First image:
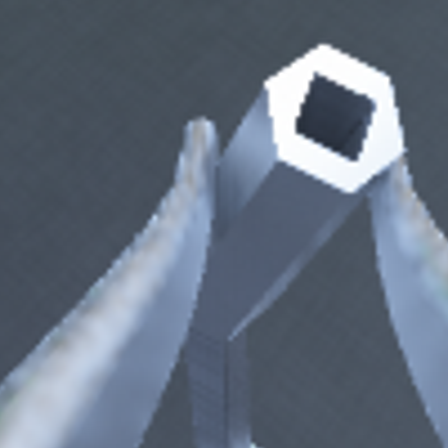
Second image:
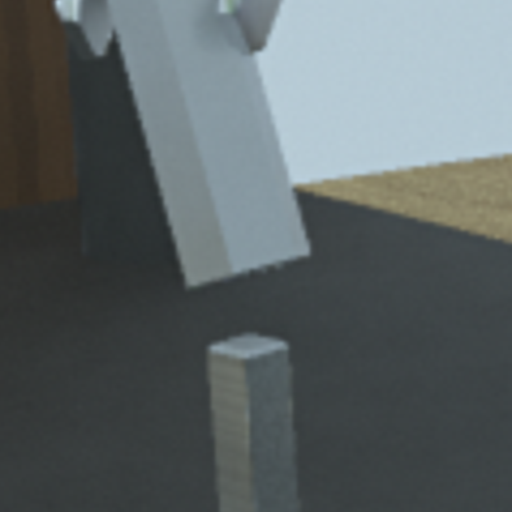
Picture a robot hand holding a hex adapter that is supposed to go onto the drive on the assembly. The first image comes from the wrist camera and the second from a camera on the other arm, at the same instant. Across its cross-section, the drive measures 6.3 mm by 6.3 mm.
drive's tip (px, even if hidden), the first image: (210, 266)
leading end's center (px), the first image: (216, 279)
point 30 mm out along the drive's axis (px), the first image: (201, 136)
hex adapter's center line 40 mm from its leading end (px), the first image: (314, 145)
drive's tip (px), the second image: (247, 342)
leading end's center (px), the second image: (250, 273)
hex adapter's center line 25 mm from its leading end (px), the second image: (188, 52)
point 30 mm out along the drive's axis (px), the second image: (227, 61)
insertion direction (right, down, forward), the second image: [0.06, 0.94, 0.34]
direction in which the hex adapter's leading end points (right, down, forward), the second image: [0.27, 0.96, 0.12]
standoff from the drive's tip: 6.5 mm
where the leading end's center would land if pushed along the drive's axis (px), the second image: (254, 331)
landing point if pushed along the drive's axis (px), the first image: (217, 304)
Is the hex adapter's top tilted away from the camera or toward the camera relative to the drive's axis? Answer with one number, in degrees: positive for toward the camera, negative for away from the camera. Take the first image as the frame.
9.1
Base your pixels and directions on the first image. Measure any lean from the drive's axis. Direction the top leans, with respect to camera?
Toward the camera.
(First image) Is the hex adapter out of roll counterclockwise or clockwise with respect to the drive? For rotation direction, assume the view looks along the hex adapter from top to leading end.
counterclockwise
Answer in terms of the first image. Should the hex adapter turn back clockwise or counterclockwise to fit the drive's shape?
clockwise
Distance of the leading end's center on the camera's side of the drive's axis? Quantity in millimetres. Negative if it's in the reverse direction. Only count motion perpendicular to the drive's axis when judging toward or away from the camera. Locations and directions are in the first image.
4.8
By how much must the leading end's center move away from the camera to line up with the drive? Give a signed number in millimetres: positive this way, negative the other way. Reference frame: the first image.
4.8
